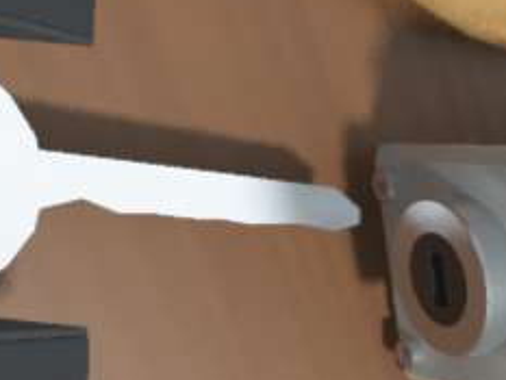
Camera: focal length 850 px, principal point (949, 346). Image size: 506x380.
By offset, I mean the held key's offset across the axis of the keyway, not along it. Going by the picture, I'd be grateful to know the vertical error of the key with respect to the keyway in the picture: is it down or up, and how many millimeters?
Up, 9.2 mm

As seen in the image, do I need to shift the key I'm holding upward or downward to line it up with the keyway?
downward

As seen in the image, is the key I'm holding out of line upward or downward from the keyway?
upward

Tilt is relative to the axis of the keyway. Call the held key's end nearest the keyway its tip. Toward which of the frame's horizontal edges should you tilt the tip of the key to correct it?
Toward the top edge

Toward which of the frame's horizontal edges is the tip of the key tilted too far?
Toward the bottom edge

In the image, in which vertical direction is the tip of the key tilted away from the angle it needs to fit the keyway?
Down

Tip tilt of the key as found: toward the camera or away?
As found, the tip is tilted 5° away from the camera.

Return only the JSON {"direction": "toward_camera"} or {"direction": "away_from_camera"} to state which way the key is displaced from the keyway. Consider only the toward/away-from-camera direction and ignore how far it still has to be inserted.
{"direction": "away_from_camera"}

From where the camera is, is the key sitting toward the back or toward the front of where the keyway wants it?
back
